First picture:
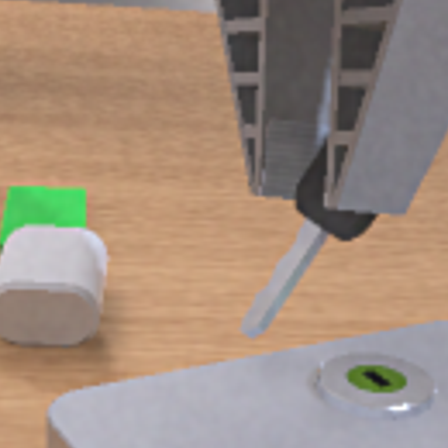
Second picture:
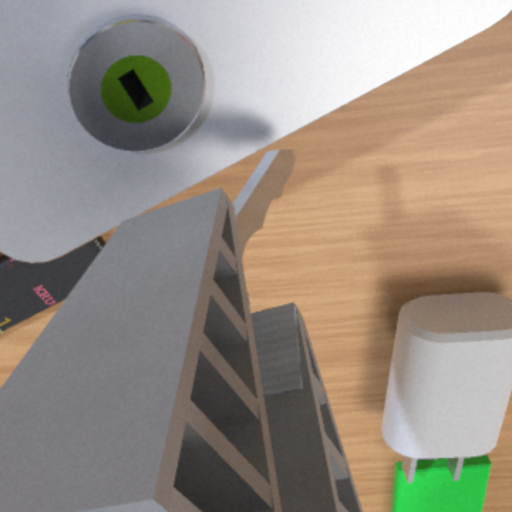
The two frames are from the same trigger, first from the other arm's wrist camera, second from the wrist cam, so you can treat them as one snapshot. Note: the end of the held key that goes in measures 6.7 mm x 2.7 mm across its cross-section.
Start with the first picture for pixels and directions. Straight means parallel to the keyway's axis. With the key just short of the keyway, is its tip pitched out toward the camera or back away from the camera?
Out toward the camera
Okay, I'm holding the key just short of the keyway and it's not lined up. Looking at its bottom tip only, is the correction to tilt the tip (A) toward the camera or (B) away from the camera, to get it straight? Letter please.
B
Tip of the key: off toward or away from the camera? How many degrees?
Toward, 20°
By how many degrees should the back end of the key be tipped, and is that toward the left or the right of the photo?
28°, toward the left.
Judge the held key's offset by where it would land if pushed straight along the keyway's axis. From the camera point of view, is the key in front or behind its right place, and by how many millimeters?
Behind, 10.2 mm
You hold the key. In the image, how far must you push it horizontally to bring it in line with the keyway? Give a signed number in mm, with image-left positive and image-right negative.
-28.5 mm
